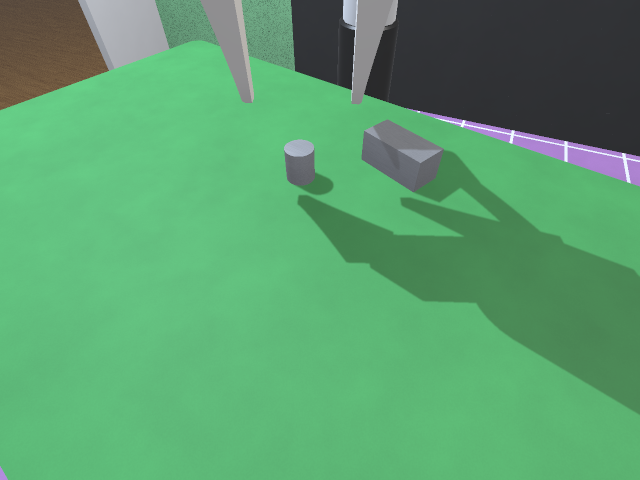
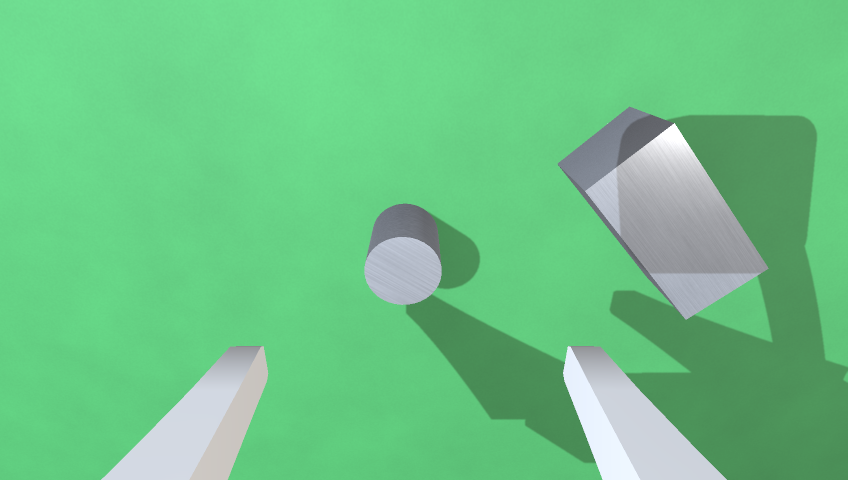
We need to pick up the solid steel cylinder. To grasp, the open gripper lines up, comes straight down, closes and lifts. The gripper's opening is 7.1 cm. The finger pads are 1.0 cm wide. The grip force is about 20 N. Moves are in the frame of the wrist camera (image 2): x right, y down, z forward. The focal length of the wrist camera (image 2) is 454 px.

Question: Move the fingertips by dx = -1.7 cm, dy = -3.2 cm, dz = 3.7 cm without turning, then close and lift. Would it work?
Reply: No

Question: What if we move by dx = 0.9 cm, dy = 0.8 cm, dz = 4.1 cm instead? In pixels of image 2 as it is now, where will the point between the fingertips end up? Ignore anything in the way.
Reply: (445, 349)

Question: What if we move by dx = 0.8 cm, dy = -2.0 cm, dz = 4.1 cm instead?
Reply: (443, 264)

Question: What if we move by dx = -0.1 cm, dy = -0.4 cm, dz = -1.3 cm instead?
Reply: (409, 356)

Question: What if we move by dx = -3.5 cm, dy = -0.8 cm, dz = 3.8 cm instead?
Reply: (310, 304)
